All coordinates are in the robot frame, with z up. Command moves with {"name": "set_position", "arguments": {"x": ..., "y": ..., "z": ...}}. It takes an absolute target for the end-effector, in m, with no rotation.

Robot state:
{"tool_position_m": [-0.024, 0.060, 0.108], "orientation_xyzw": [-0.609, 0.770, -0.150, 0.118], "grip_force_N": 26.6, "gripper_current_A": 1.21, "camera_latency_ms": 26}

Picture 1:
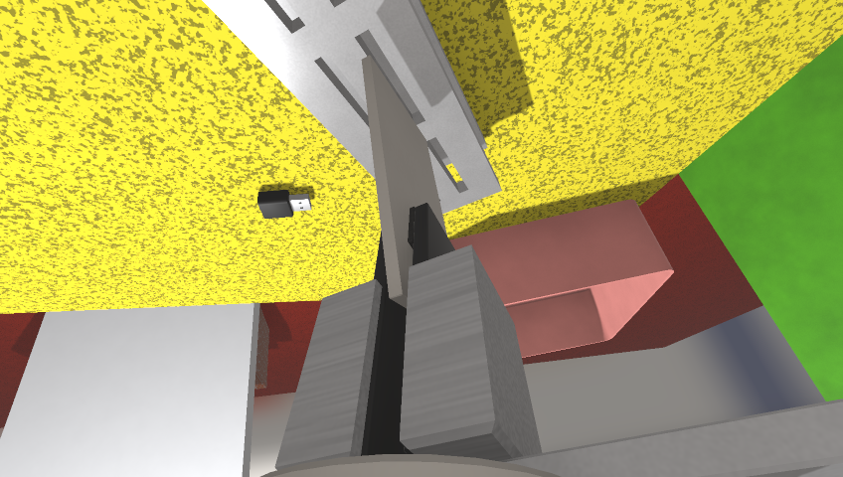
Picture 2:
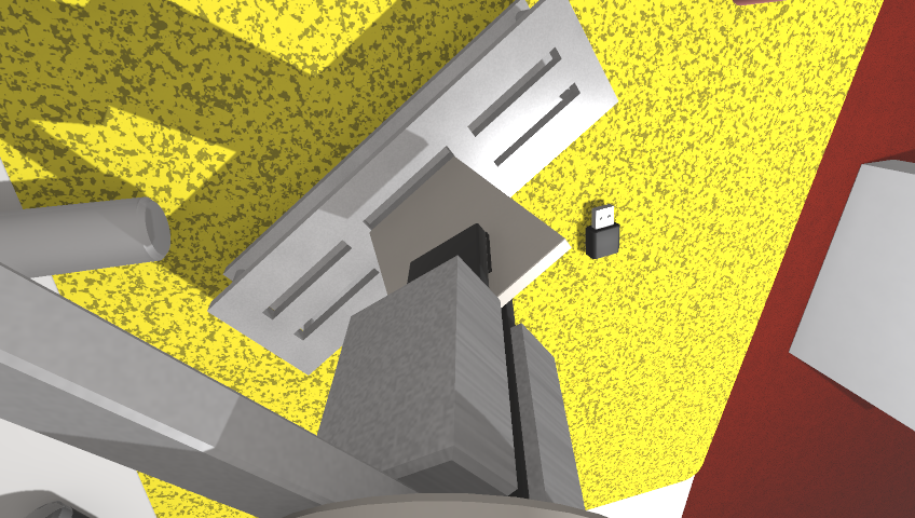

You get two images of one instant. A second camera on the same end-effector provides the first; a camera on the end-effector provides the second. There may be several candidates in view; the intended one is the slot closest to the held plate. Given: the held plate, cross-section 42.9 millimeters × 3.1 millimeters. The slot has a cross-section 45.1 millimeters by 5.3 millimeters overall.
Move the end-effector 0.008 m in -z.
{"name": "set_position", "arguments": {"x": -0.024, "y": 0.060, "z": 0.100}}

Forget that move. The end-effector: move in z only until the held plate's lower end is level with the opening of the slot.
{"name": "set_position", "arguments": {"x": -0.024, "y": 0.060, "z": 0.097}}

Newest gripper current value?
1.21 A
